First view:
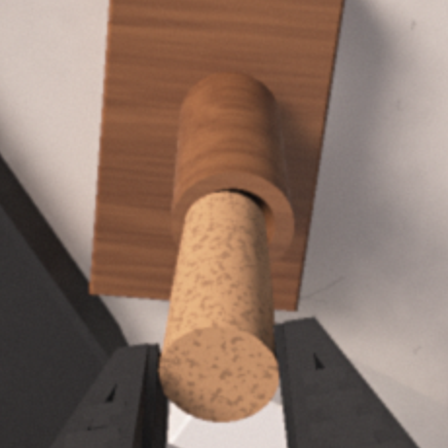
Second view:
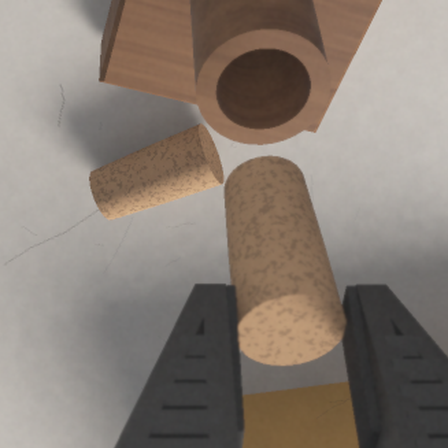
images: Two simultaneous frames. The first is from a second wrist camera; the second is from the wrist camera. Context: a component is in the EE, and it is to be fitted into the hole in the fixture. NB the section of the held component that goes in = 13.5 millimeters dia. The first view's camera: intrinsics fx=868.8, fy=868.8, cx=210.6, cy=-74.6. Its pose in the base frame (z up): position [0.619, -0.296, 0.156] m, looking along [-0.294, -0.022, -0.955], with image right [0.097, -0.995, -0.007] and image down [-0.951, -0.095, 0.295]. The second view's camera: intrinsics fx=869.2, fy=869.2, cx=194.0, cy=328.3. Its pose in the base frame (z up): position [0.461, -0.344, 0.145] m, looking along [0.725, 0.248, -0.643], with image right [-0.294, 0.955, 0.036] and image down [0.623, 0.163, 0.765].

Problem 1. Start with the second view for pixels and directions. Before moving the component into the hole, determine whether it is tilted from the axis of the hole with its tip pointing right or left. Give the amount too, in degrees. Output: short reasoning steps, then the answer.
Tip at [264, 188]
20 mm back along its center line: [282, 286]
If it were straight, that would be at [277, 286]
The difference has a component of 5.1 px right
At about 7.46 px/mm, that's 5.1 / 7.46 = 0.7 mm
Its tail end leans asin(0.7 / 20) = 2° that way, so its tip points left
Answer: left, 2°
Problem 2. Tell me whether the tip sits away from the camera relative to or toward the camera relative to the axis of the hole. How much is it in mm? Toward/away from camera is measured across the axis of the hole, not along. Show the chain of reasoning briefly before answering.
The second view: tip at [264, 188], hole at [263, 90]
The first view: tip at [225, 227], hole at [232, 225]
Let g be the gap along the axis, d the offset away from the second view's camera, and s the offset to the right in the second view
s ≈ -1.9 mm
In the second view it looks 13.9 mm out along the axis: 0.58 g + 0.82 d + 0.01 s = 13.9
In the first view it looks 0.2 mm out along the axis: 0.59 g - 0.76 d + 0.27 s = 0.2
Solving: g = 12.1 mm, d = 8.4 mm
Answer: away, 8.4 mm
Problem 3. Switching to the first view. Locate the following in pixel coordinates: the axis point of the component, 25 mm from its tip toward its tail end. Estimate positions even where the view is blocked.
[219, 356]
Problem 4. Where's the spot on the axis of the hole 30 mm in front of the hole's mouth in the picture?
[236, 366]
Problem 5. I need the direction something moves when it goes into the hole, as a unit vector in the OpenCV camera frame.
[0.01, -0.30, 0.96]
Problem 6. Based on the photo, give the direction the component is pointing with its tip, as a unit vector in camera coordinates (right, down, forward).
[0.04, -0.30, 0.95]
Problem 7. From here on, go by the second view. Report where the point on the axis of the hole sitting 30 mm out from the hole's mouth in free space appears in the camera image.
[283, 227]
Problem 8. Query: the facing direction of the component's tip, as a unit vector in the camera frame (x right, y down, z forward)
[-0.07, -0.77, 0.64]
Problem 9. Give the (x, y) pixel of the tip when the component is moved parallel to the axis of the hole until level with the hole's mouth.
[257, 137]
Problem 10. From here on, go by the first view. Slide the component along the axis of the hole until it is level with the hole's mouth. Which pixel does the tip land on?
[224, 180]
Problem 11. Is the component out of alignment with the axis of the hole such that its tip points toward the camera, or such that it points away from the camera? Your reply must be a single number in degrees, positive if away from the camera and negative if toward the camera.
0
